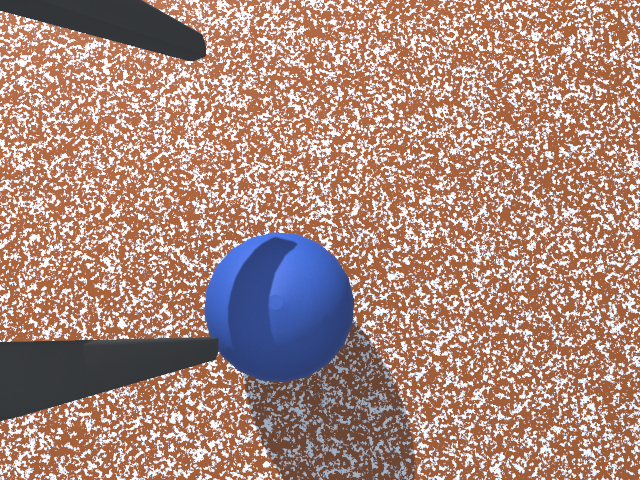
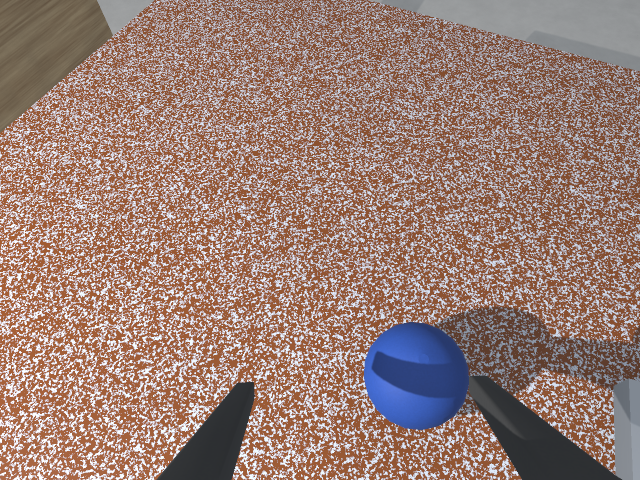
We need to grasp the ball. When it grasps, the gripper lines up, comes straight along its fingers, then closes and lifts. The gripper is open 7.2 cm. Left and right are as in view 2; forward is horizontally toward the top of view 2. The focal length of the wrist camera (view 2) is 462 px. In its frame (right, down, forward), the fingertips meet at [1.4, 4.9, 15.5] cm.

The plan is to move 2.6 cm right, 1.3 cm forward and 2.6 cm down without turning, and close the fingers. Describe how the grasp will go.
It slips out of the fingers as they lift.

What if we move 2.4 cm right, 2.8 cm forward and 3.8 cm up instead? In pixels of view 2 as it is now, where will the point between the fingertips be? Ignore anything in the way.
[444, 257]

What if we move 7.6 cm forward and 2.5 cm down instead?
[351, 234]

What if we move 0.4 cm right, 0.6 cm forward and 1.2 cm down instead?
[368, 377]

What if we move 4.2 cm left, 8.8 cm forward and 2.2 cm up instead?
[246, 148]
